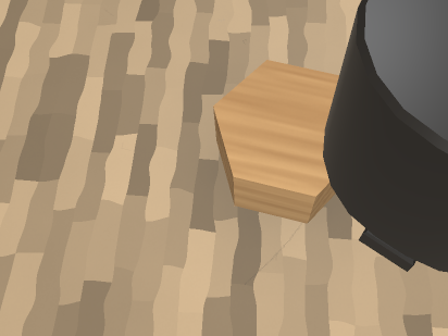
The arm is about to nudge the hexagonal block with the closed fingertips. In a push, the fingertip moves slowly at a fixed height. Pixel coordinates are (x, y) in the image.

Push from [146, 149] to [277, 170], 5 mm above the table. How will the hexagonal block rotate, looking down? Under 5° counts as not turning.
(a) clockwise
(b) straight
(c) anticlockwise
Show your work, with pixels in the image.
In the image, it goes mostly right.
The center of mass is at [287, 141]. Projected to the push's height, it's at [285, 152].
The push's line passes below the center of mass.
Pushing right, below the center of mass, turns it counterclockwise.
Answer: c
